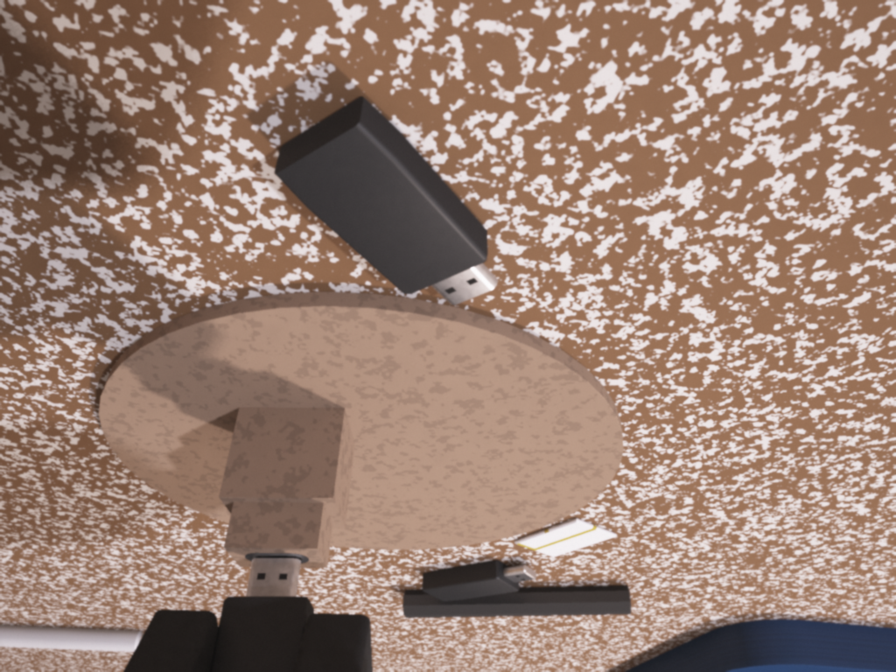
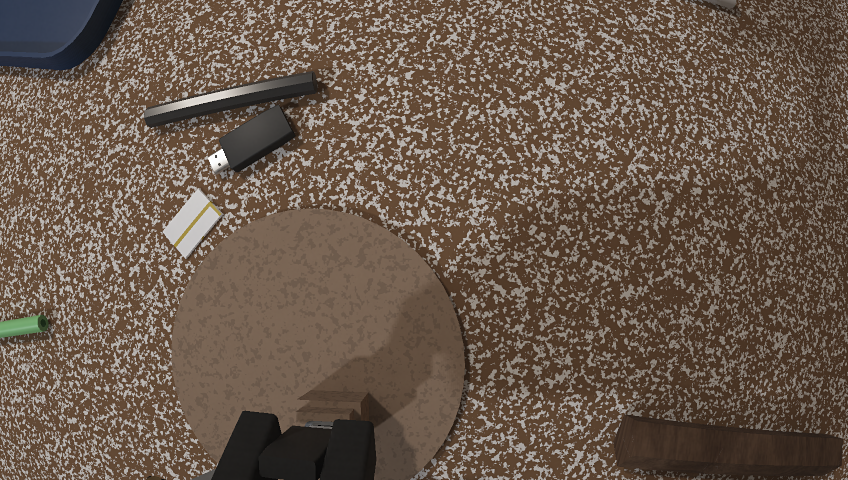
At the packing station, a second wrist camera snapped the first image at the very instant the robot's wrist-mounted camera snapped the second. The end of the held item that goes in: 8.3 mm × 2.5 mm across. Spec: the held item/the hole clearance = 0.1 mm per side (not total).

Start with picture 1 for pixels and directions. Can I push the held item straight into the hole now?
Yes. It's lined up and straight, so guide it straight in.
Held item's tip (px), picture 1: (276, 559)
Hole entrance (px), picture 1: (277, 558)
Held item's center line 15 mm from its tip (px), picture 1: (262, 653)
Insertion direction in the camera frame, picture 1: [0.02, -0.81, 0.59]
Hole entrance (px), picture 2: (322, 429)
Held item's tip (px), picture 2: (322, 430)
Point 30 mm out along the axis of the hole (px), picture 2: (293, 461)
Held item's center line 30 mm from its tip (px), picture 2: (290, 465)
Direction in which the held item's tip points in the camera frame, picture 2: [0.04, 0.11, 0.99]
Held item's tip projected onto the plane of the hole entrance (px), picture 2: (322, 429)
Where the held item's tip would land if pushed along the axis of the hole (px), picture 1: (277, 558)
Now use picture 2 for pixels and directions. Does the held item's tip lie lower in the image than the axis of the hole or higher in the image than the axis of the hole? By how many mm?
0 mm
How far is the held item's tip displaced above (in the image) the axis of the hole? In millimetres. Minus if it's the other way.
0
